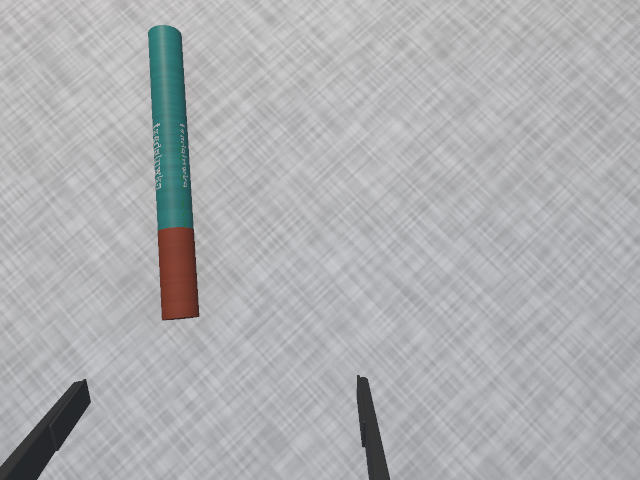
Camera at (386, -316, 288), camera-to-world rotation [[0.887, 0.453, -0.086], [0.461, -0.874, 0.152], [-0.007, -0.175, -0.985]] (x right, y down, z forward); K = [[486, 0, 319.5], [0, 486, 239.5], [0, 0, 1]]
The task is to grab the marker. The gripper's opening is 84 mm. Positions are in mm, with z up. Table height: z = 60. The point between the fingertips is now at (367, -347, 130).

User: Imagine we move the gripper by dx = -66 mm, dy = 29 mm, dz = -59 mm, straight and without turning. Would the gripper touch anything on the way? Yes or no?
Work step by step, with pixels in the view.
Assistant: Path of the gripper's tip: (222, 388) to (154, 242)
Height above the table: 70 mm to 11 mm
Nothing is in the way.
Answer: No
